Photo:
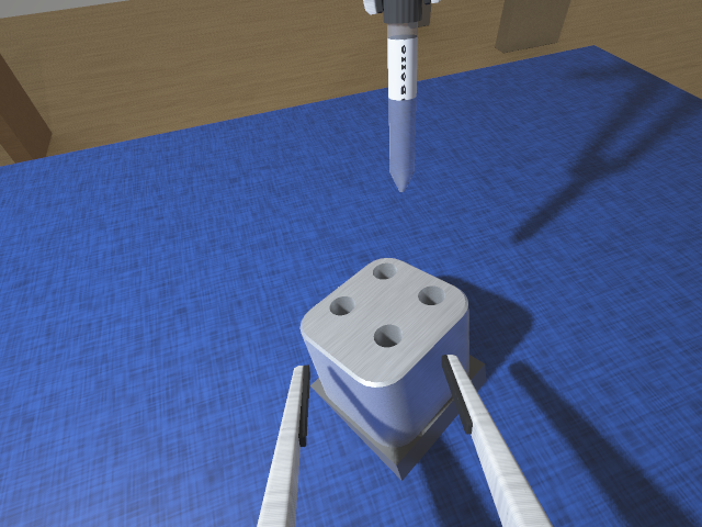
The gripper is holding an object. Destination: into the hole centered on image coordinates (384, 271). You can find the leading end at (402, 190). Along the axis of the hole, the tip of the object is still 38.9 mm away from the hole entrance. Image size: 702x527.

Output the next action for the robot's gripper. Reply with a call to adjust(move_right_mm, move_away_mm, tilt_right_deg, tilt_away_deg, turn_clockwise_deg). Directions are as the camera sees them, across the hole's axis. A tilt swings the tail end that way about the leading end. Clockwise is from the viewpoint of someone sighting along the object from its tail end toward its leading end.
adjust(-12.4, -1.0, -7, -2, 0)
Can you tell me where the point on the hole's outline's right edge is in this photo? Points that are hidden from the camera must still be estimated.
(397, 269)
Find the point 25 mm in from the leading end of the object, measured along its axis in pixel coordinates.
(402, 127)
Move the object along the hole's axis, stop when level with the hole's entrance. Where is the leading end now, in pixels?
(411, 265)
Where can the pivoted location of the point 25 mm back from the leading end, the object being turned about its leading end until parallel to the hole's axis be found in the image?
(394, 130)
